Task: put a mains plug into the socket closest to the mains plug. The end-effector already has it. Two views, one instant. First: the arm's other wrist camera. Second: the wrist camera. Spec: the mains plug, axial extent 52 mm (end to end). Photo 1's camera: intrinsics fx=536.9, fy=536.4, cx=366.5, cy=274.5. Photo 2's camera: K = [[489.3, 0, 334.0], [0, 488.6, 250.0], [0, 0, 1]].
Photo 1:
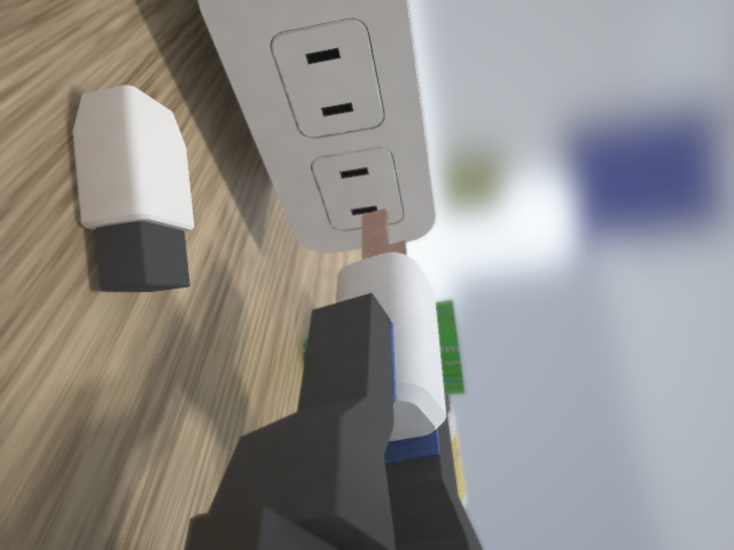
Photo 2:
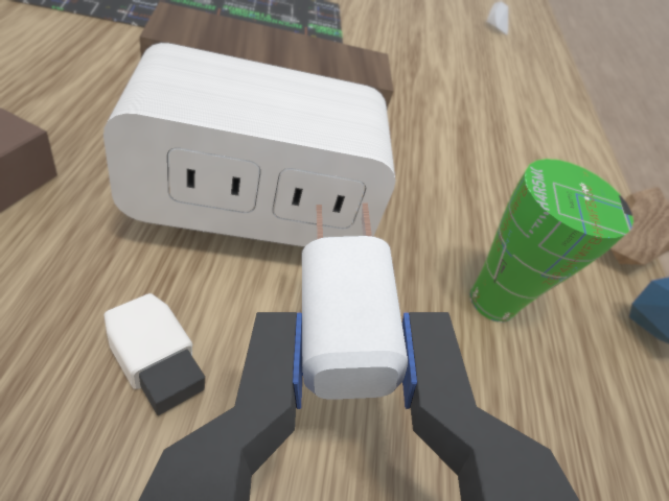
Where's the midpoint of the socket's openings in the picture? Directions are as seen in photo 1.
(359, 192)
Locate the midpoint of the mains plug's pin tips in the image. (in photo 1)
(384, 228)
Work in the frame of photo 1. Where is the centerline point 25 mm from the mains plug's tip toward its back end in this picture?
(387, 309)
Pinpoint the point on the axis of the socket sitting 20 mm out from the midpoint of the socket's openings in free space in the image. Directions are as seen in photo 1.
(358, 247)
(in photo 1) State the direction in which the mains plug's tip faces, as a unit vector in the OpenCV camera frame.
[0.00, -0.78, 0.63]
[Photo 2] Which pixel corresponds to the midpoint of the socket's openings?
(318, 200)
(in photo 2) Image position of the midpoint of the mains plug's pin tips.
(341, 211)
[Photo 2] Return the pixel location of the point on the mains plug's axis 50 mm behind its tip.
(354, 375)
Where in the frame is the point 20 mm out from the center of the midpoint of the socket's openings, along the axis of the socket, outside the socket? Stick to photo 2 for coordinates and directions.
(316, 250)
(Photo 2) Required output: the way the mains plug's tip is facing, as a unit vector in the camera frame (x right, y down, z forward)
[-0.05, -0.76, 0.65]
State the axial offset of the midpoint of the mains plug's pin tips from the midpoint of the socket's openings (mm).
8.7 mm
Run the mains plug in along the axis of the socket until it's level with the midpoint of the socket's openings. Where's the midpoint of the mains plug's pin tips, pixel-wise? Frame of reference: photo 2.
(341, 190)
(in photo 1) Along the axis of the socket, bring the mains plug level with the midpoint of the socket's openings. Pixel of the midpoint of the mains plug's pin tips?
(384, 206)
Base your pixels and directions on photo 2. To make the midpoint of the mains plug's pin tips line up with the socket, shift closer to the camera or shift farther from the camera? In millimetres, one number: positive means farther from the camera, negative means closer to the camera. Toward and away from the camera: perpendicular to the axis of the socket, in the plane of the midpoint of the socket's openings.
4.1
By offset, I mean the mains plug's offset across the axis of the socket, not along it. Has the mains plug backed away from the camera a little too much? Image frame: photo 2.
No
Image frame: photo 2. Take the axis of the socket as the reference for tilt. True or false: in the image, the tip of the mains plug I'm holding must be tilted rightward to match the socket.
True
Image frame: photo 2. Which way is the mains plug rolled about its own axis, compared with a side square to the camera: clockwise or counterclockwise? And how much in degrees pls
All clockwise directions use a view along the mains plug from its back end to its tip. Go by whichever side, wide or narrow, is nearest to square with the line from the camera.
clockwise, 4°
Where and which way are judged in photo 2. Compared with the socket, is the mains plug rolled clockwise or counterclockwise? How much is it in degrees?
counterclockwise, 13°
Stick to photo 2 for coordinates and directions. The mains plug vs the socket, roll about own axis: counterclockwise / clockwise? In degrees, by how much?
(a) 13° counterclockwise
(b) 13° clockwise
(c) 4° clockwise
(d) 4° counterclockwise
a
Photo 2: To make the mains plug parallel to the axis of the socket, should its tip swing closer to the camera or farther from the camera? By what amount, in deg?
farther, 1°
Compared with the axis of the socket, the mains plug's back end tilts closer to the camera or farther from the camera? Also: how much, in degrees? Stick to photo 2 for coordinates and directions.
farther, 1°
